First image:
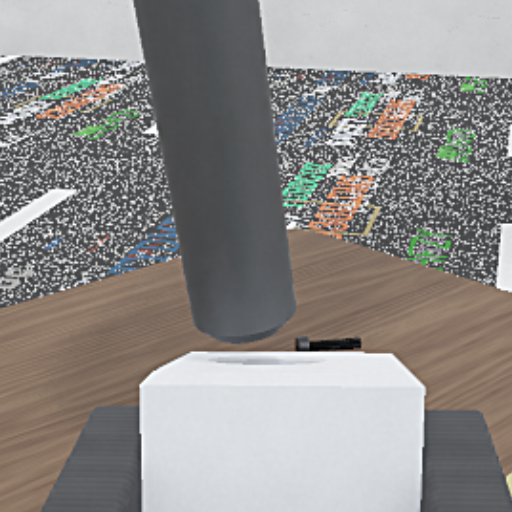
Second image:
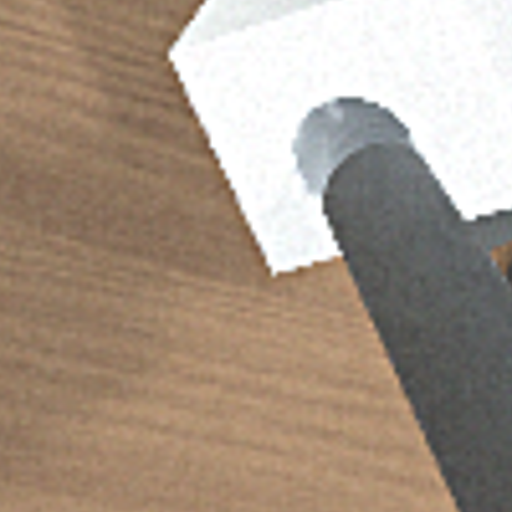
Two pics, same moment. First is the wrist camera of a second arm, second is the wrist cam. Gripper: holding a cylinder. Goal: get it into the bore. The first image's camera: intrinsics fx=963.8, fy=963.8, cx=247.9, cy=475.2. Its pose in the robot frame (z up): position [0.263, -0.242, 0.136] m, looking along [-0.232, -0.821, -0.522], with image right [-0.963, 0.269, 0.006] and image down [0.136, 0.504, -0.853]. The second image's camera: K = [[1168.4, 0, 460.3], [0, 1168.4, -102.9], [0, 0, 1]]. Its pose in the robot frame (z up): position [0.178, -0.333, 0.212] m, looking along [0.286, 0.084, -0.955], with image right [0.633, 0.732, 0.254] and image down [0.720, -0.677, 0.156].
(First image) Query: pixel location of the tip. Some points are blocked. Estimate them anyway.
(246, 326)
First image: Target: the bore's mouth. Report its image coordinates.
(267, 360)
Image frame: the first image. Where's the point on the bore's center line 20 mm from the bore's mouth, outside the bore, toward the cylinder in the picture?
(267, 198)
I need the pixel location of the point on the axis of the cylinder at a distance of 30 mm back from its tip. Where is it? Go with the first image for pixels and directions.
(207, 74)
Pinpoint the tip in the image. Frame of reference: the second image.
(374, 186)
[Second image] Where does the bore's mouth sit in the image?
(352, 154)
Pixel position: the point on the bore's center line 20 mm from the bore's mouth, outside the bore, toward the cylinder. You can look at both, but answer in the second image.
(322, 257)
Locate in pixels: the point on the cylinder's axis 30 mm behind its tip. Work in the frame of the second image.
(466, 350)
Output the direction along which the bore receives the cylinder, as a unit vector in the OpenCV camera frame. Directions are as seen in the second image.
[0.06, -0.31, 0.95]
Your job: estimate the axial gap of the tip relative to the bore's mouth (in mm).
4.3 mm
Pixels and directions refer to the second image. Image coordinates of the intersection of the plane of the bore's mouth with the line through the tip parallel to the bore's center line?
(379, 166)
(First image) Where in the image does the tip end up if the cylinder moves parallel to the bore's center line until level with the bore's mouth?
(246, 361)
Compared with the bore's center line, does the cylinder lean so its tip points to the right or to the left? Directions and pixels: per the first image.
right
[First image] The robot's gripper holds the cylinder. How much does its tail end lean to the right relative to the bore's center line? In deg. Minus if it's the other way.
-7.9
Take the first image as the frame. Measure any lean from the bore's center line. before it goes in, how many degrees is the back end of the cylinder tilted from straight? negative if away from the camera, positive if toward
+22.3°
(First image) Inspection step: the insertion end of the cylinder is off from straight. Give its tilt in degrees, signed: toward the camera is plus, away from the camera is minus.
-22.3°
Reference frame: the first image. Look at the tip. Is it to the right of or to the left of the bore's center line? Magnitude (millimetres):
left, 2.6 mm
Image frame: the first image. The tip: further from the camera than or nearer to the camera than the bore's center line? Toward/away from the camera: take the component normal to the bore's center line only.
nearer
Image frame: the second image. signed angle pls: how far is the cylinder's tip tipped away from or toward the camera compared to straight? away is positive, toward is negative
+7.9°
